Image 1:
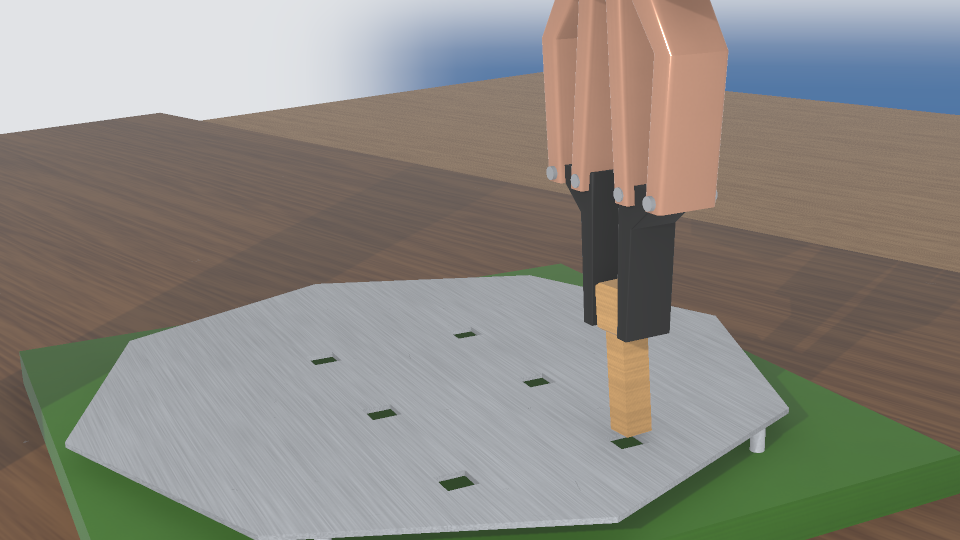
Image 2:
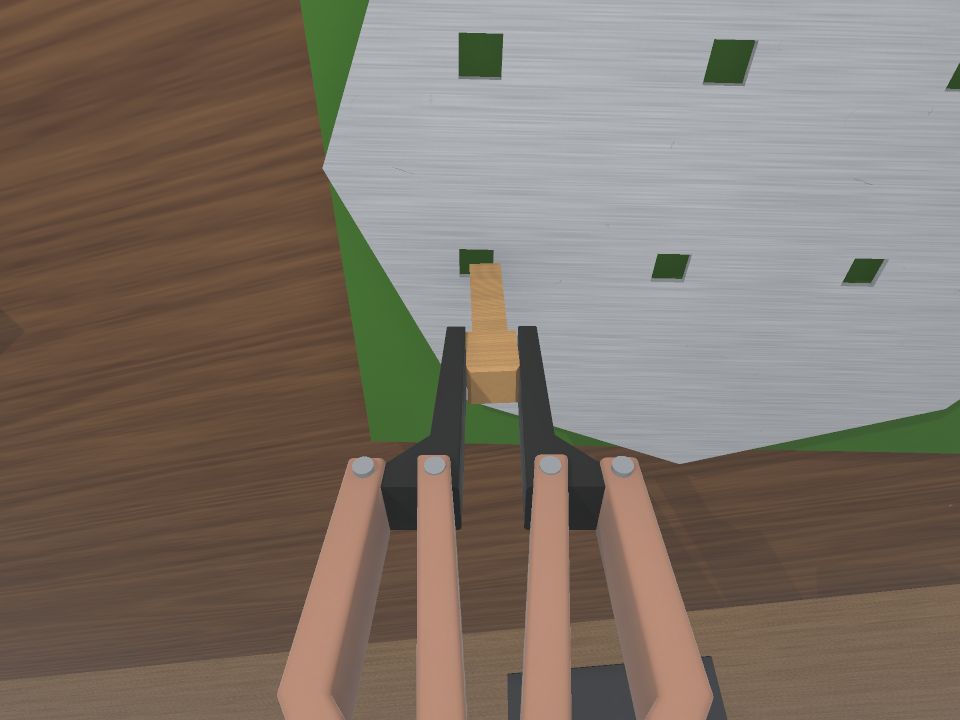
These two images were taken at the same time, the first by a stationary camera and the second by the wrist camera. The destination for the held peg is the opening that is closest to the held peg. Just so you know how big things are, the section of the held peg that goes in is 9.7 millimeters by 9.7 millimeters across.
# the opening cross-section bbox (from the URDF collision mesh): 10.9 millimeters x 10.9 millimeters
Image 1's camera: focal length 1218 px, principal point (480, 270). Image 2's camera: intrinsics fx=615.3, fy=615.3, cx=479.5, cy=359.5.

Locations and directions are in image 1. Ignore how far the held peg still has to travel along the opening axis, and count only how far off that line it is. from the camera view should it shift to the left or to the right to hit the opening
to the left
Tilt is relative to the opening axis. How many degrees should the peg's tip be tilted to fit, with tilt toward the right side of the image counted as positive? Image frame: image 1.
-3°
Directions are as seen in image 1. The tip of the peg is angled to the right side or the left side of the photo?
It is angled to the right side.
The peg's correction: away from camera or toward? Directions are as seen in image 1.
Toward the camera.
